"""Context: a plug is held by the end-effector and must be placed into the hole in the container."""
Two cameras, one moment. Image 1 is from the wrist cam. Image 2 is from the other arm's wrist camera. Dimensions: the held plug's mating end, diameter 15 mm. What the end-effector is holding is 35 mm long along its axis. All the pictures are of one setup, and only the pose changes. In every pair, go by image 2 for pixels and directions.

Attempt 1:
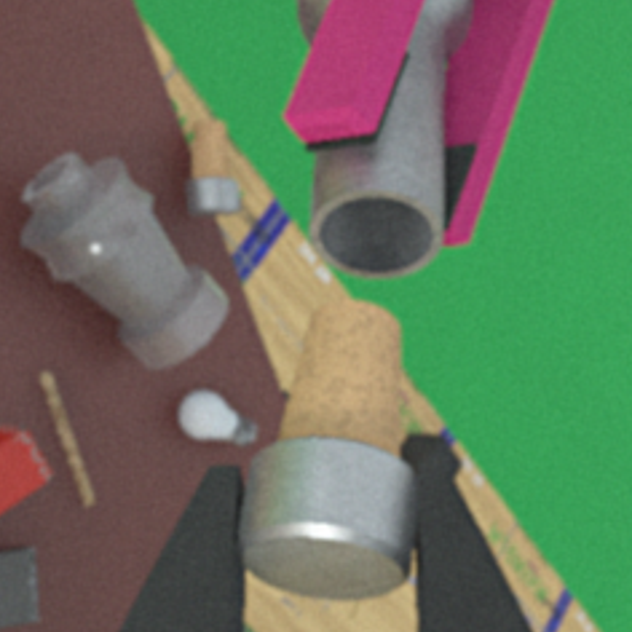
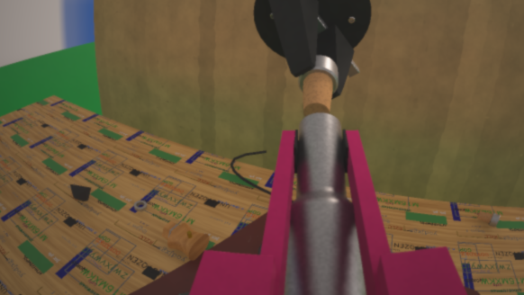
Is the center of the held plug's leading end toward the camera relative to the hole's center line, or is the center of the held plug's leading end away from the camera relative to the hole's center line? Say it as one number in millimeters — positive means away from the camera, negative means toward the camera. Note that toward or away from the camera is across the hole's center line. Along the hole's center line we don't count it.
4
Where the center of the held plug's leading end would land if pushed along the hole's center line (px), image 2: (316, 133)

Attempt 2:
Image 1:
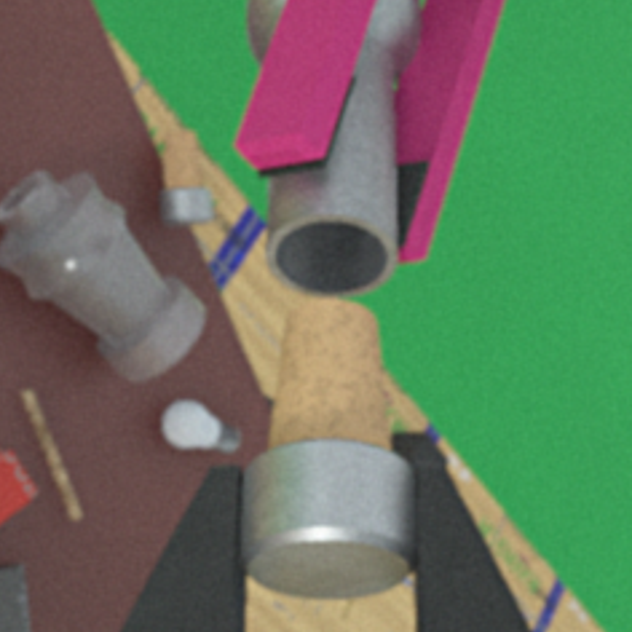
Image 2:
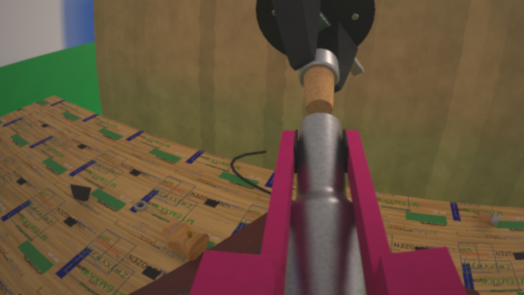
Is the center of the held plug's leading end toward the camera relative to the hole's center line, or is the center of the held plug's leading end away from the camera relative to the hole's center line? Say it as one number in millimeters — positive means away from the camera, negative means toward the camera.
0
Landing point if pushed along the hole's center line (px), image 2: (319, 127)

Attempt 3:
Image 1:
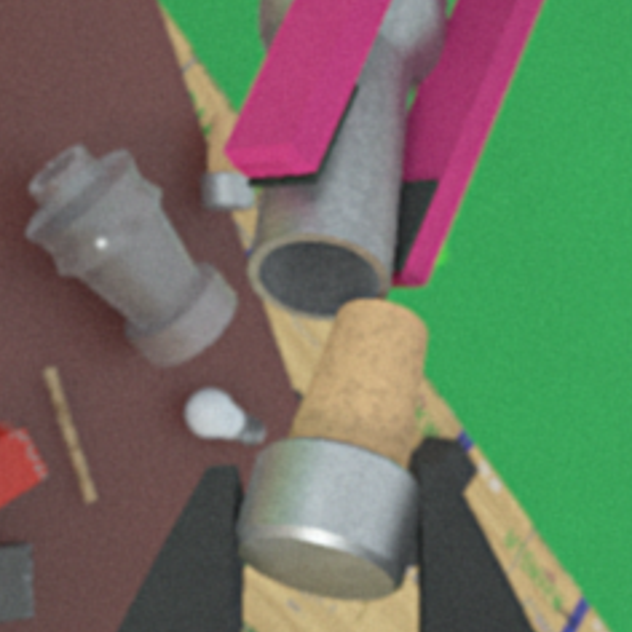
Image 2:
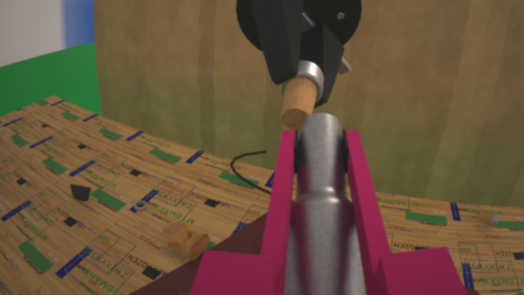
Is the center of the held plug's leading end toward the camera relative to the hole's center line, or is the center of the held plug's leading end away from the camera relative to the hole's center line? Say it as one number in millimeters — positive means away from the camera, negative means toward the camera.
-3
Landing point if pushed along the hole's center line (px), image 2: (295, 122)

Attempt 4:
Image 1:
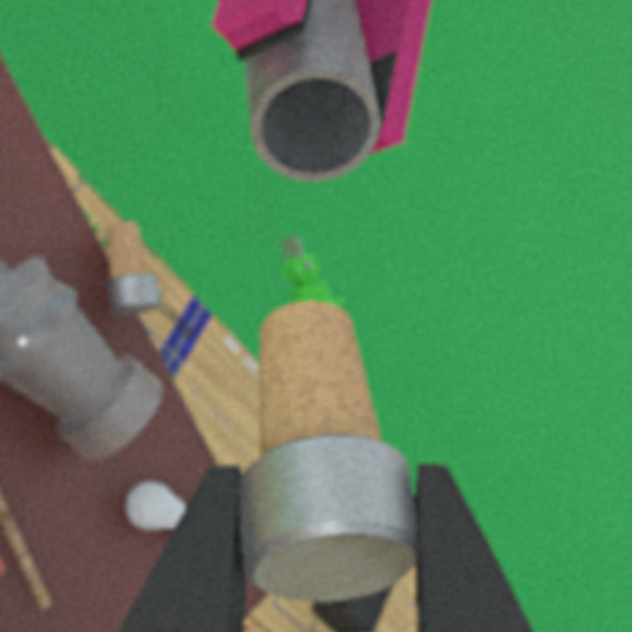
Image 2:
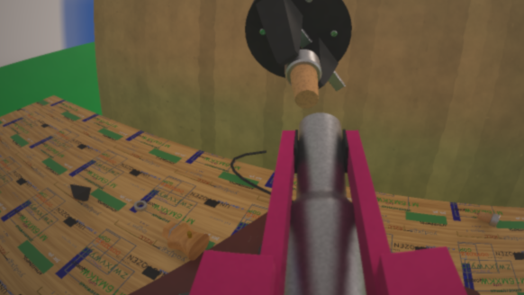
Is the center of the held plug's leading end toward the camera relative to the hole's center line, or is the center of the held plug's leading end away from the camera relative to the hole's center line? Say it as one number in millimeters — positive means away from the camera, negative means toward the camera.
10
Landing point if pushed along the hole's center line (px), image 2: (305, 142)

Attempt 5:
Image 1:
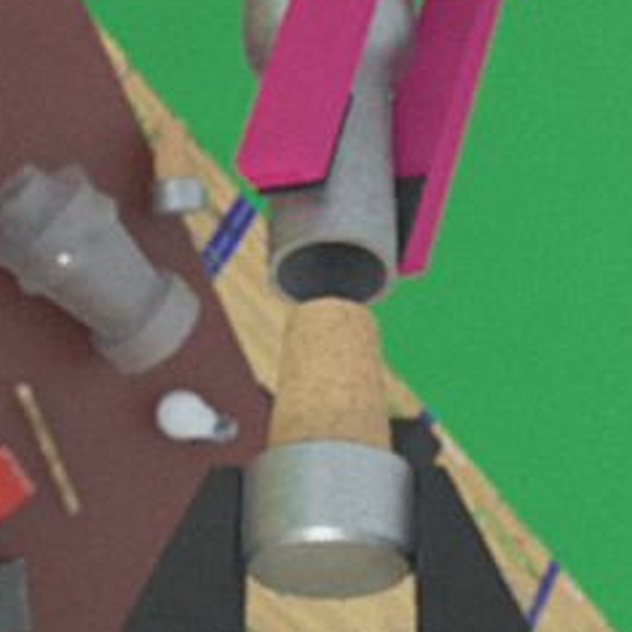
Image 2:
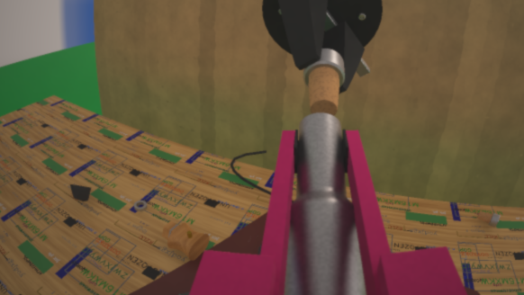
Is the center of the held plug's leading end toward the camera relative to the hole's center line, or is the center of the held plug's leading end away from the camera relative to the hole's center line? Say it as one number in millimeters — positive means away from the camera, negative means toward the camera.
-1
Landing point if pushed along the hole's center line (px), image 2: (324, 125)
